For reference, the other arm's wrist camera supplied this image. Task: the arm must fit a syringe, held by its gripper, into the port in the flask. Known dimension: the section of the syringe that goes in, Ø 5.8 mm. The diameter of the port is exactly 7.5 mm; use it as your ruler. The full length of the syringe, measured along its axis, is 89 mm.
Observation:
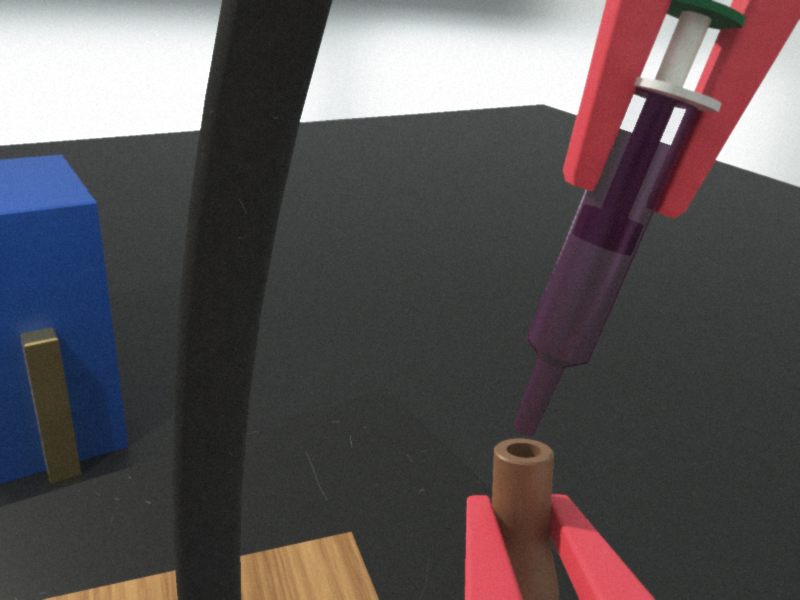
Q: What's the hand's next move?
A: Swing the syringe's tail end 18.2° left, pivoting on its tip. Move the syringe 1 mm farther from the camera. Then slide it straight in.
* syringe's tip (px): (523, 430)
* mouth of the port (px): (523, 450)
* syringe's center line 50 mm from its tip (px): (615, 210)
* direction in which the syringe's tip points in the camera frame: [-0.31, 0.91, 0.28]
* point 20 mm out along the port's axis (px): (528, 362)
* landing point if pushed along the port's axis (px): (522, 451)
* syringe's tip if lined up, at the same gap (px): (524, 428)
